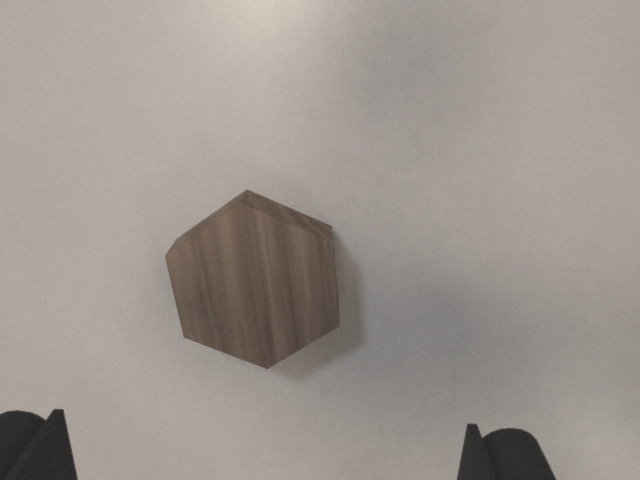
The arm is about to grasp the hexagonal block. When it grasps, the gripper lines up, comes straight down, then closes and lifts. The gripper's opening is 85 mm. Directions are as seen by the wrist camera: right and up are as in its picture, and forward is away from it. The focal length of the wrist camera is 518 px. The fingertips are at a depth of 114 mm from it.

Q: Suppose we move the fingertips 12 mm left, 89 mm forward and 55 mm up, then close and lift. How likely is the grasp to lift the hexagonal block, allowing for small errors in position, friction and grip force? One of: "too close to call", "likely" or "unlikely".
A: too close to call

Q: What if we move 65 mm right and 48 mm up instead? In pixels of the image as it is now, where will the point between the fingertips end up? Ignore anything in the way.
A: [562, 235]

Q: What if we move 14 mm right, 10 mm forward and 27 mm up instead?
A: [328, 323]

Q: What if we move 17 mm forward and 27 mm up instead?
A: [272, 319]

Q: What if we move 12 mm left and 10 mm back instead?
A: [201, 473]

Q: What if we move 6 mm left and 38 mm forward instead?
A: [258, 398]
